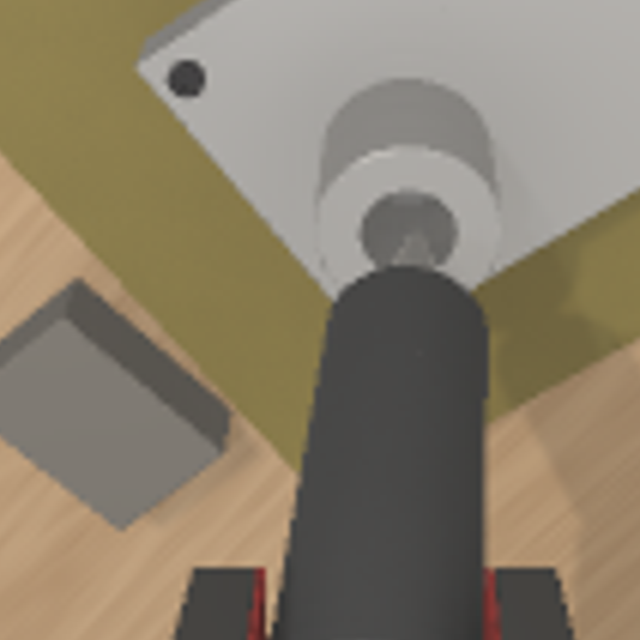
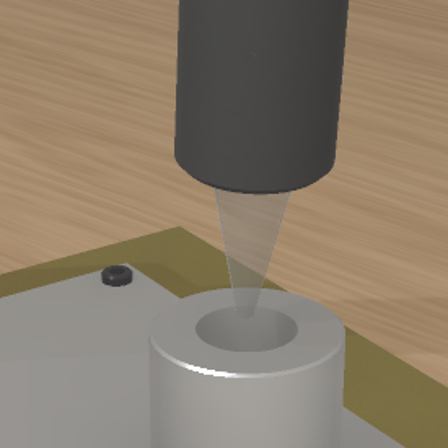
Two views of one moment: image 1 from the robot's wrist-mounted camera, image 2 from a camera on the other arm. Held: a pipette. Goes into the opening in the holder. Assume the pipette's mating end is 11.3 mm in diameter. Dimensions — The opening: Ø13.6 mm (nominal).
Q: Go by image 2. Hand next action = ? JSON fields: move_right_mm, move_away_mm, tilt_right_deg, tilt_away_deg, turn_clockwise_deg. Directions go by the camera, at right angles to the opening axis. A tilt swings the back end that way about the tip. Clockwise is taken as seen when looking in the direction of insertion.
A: {"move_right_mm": 0.3, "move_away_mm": -1.1, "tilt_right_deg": -2, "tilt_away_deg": 4, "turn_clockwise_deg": 0}
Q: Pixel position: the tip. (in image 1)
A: [416, 238]
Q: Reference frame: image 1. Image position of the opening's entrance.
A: [408, 234]
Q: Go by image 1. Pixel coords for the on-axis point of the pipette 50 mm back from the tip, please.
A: [393, 476]
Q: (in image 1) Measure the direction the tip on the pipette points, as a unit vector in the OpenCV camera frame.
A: [0.03, -0.51, 0.86]
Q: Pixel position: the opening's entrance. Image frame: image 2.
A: [246, 328]
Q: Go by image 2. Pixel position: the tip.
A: [244, 314]
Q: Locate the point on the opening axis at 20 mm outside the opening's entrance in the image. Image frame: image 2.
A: [248, 188]
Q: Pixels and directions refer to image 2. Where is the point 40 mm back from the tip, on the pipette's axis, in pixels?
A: [261, 26]
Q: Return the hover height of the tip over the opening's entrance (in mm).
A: 2 mm
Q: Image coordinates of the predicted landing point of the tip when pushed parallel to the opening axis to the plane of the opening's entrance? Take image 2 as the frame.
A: [244, 324]
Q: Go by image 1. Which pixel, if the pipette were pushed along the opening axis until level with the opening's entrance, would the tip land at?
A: [416, 232]
